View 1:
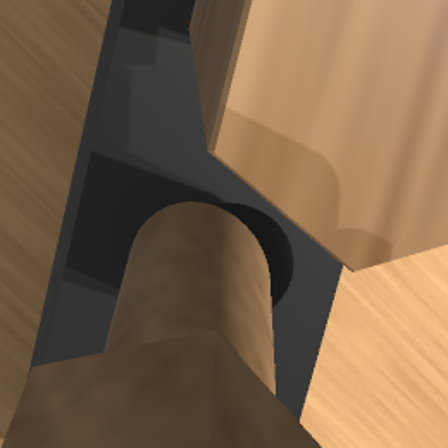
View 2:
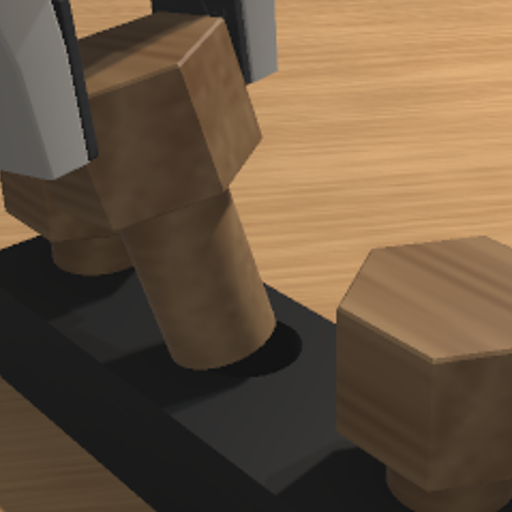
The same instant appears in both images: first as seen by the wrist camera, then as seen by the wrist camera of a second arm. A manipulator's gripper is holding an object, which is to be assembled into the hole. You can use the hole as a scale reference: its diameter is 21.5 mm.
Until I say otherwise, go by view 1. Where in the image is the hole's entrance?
(225, 265)
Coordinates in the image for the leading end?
(198, 276)
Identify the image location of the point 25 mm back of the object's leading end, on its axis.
(182, 428)
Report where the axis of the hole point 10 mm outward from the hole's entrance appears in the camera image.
(234, 327)
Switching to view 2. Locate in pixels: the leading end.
(222, 335)
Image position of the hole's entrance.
(247, 346)
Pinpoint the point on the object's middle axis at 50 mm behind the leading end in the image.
(132, 101)
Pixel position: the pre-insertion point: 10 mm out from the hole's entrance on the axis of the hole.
(245, 302)
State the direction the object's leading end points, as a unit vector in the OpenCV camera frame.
[0.27, 0.83, 0.48]
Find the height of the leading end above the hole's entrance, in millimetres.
4.2 mm
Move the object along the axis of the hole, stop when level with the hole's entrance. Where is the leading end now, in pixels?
(223, 353)
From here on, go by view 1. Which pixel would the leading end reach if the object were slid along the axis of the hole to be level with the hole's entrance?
(195, 252)
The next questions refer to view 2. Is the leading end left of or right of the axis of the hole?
Left
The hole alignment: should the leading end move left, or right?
Right
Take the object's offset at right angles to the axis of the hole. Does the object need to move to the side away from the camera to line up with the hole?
Yes
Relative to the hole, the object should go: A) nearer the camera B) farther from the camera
B
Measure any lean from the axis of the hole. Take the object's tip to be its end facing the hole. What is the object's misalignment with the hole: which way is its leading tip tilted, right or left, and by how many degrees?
Right, 15 degrees
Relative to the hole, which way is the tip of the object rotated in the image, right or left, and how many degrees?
Right, 15 degrees
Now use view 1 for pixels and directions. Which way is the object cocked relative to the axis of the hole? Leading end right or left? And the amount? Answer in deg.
Right, 8 degrees
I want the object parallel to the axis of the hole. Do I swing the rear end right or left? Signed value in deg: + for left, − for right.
-8
